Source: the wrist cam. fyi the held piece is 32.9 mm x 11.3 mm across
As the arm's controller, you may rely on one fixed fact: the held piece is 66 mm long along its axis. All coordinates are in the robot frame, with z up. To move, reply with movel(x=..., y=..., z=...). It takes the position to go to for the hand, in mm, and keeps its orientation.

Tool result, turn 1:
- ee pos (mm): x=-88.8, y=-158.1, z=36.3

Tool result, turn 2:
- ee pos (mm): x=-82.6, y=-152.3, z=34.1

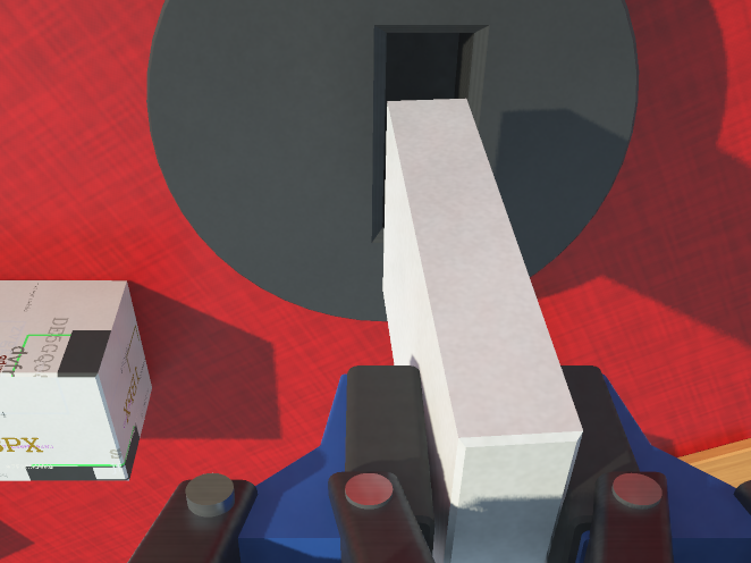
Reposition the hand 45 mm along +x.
movel(x=-37.6, y=-152.3, z=34.1)

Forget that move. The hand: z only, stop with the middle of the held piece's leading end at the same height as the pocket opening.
movel(x=-82.6, y=-152.3, z=16.6)
